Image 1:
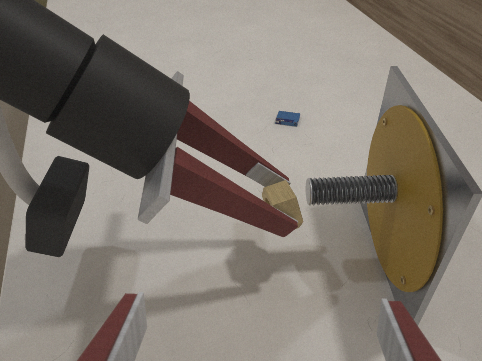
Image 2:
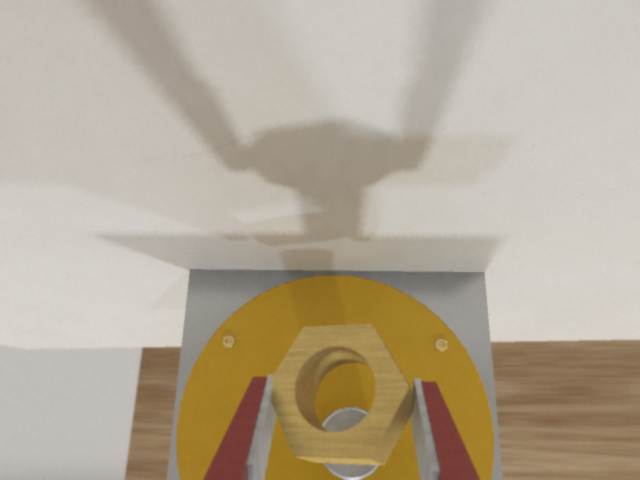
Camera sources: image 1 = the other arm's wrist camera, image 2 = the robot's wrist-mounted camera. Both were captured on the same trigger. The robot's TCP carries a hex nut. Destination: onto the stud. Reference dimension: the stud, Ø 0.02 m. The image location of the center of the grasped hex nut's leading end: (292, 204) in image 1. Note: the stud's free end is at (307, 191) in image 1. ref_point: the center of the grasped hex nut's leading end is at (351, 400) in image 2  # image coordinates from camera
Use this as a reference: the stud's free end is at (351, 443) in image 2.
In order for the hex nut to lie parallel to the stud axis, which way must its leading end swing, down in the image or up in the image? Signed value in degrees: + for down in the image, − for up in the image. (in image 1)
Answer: 17

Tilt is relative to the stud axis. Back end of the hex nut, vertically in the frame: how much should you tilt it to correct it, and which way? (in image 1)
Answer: 17°, up

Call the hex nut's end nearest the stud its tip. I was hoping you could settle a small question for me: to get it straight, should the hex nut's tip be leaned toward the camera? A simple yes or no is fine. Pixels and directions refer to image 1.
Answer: Yes

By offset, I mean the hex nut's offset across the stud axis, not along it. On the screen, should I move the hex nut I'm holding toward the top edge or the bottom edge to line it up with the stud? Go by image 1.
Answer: top

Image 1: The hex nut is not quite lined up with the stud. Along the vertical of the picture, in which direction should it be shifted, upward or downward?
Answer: Upward

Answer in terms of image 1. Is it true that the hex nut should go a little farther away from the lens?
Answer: No

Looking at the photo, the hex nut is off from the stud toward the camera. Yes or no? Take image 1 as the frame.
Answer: No
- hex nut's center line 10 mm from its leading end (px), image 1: (279, 208)
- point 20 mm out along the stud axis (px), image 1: (279, 192)
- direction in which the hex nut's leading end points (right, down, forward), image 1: [0.94, -0.32, 0.13]
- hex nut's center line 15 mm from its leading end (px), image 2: (336, 389)
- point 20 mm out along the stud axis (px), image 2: (352, 446)
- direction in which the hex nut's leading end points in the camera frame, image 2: [0.30, 0.45, 0.84]
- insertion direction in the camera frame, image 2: [0.04, 0.33, 0.94]
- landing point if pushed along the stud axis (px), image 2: (350, 401)
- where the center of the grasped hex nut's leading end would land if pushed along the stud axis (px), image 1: (306, 203)

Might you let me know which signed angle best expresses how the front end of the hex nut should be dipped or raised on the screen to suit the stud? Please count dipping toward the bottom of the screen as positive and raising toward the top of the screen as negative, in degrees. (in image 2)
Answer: -8°
